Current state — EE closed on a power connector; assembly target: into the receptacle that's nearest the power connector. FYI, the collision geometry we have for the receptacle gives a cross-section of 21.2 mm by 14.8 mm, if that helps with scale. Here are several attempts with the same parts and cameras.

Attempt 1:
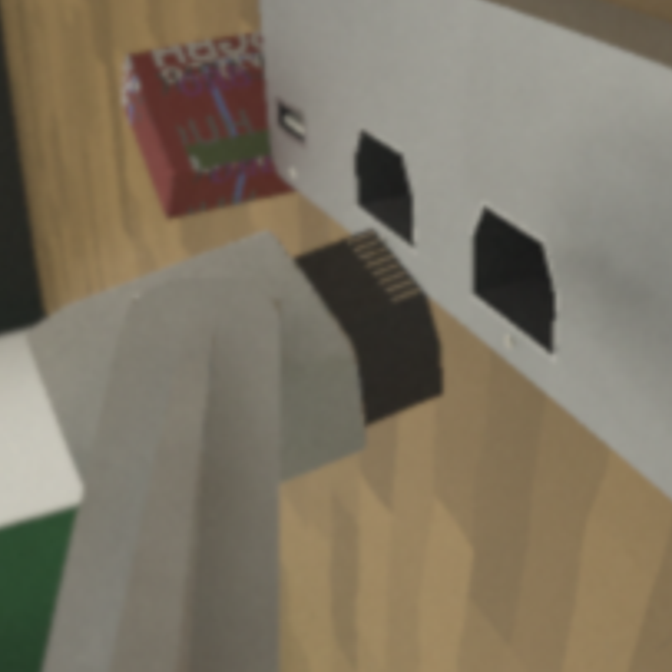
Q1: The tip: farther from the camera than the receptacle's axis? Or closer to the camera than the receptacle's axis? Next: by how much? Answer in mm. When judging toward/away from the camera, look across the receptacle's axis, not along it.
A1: closer, 3.9 mm
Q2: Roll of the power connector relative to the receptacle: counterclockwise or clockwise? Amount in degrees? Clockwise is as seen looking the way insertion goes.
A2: clockwise, 12°
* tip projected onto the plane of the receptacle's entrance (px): (526, 272)

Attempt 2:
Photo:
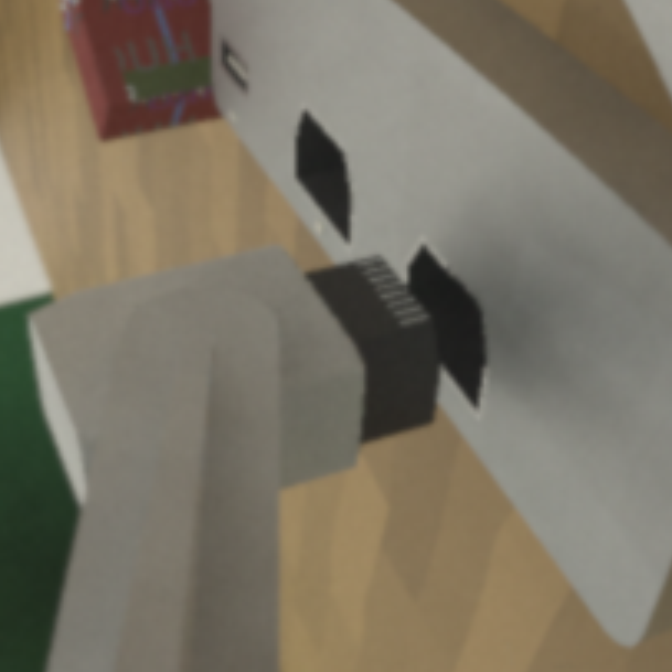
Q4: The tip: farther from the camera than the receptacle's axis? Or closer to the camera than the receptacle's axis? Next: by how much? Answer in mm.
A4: 0.0 mm
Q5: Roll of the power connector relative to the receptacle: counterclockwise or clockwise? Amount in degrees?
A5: 0°
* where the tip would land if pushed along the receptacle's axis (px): (444, 319)

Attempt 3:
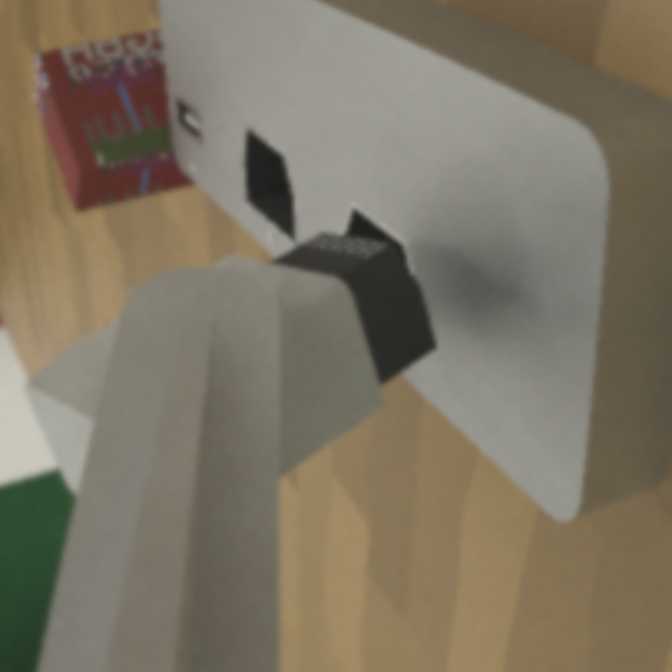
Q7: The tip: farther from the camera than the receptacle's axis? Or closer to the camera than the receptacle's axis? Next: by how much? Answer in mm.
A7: closer, 10.7 mm
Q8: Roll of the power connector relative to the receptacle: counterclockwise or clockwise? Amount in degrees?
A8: counterclockwise, 11°
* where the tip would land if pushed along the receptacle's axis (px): (414, 274)

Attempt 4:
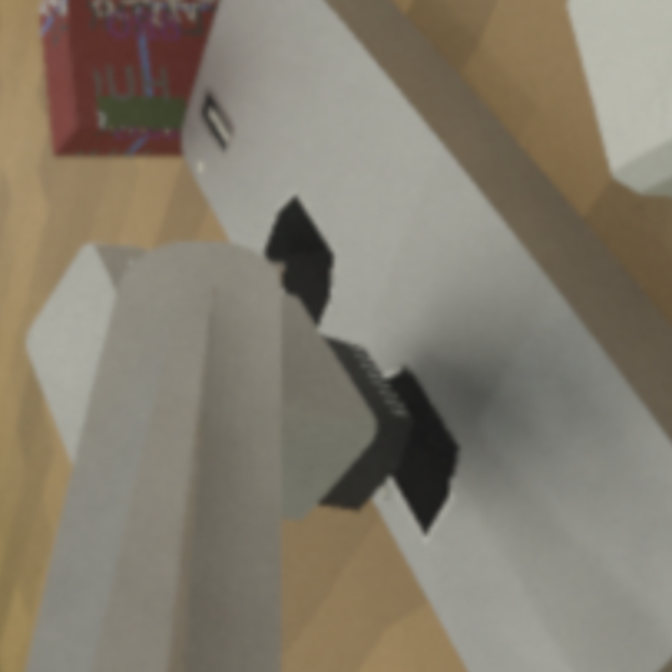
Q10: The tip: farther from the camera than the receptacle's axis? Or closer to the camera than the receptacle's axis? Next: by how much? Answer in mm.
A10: farther, 3.0 mm
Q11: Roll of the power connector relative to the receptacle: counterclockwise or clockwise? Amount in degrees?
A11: counterclockwise, 2°
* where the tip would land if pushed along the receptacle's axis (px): (395, 416)

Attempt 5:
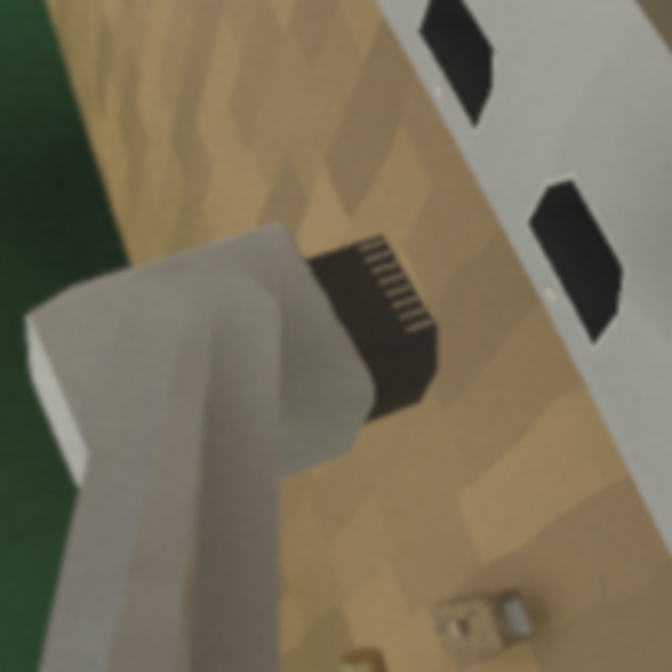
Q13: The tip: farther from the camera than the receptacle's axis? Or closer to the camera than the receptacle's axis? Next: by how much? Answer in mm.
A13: farther, 2.3 mm
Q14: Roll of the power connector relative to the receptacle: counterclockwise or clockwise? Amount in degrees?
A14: 0°
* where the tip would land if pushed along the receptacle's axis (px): (572, 266)

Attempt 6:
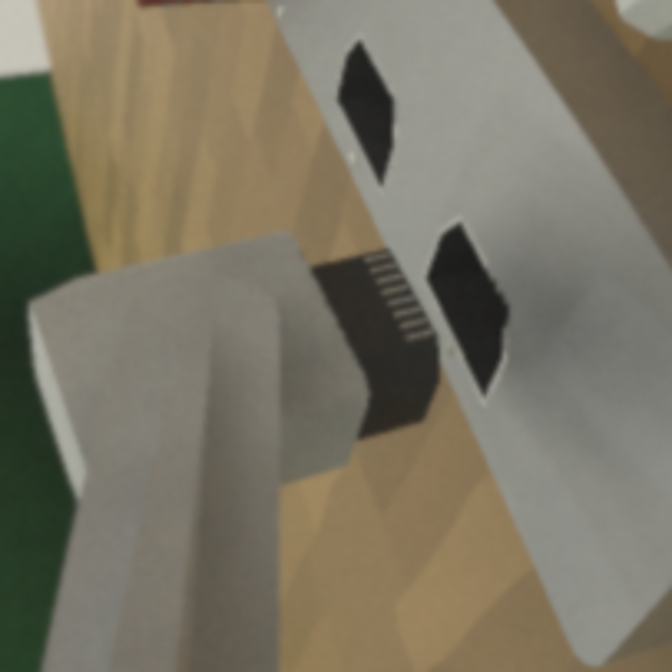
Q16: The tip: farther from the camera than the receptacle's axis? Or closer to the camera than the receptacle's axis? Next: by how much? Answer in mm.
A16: farther, 1.0 mm
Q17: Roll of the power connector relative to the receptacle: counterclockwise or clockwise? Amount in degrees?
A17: clockwise, 2°
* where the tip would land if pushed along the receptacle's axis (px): (467, 316)

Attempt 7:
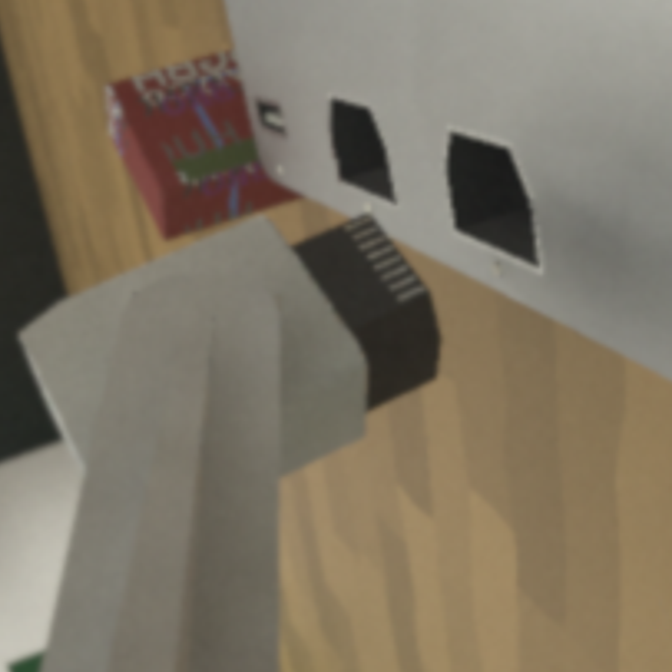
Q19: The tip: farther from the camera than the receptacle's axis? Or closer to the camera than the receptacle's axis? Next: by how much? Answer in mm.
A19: farther, 3.1 mm
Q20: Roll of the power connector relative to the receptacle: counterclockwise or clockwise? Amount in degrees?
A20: clockwise, 32°
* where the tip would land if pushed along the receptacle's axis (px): (495, 253)

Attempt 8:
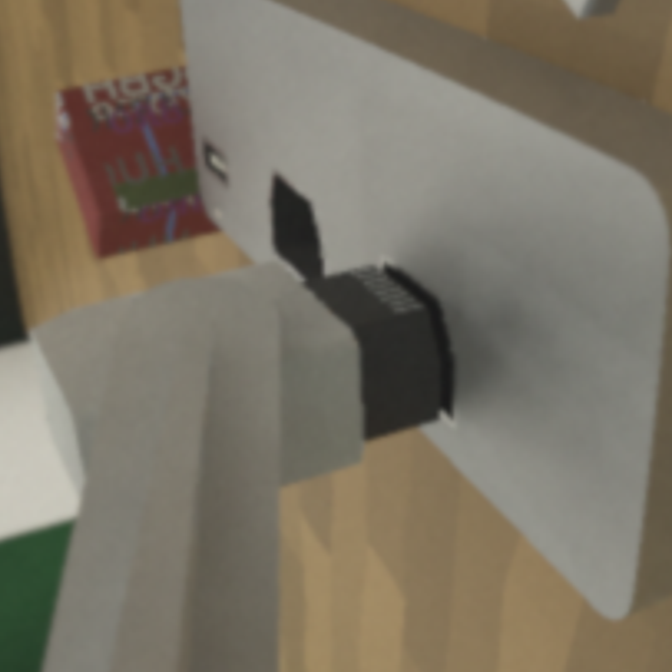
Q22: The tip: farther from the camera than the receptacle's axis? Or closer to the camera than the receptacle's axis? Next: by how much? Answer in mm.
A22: farther, 0.3 mm
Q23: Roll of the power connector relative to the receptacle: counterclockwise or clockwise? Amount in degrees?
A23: 0°
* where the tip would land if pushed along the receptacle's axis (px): (411, 332)
